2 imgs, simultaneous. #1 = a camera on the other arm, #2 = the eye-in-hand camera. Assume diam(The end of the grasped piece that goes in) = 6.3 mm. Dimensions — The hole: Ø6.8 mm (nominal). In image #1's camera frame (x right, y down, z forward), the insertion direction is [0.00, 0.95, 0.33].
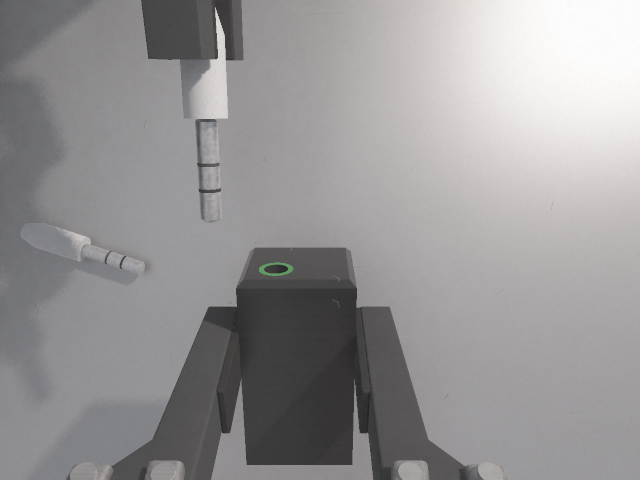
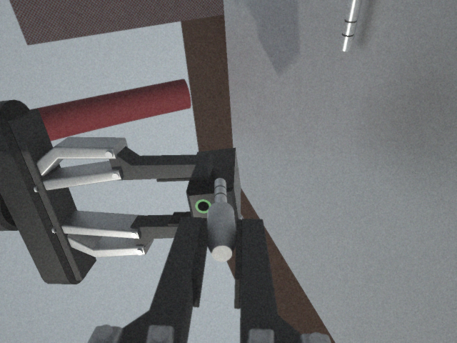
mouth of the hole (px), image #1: [276, 269]
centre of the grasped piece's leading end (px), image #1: [211, 221]
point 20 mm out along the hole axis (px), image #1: [273, 200]
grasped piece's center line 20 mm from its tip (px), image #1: [207, 153]
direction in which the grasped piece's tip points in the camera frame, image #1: [-0.01, 0.97, 0.26]
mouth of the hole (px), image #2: [203, 206]
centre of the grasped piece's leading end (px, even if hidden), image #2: [220, 182]
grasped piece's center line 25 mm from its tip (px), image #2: [220, 207]
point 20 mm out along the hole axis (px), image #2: [199, 226]
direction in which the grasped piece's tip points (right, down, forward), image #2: [-0.03, -0.45, 0.89]
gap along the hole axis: 10 mm
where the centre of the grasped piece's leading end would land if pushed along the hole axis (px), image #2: [221, 173]
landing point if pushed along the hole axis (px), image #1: [213, 252]

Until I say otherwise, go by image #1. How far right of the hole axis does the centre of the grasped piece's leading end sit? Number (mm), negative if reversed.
-18

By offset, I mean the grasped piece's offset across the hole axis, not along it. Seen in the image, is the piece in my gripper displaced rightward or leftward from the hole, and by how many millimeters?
Leftward, 18 mm

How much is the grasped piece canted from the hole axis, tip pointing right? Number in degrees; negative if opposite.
-1

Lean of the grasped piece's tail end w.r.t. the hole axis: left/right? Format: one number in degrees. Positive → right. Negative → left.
1

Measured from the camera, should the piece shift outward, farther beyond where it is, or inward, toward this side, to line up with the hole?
Inward

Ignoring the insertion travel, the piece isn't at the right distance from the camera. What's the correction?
Bring it closer to the camera.

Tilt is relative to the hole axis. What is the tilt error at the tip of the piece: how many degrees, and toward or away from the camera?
4° toward the camera

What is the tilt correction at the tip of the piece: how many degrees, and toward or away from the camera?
4° away from the camera
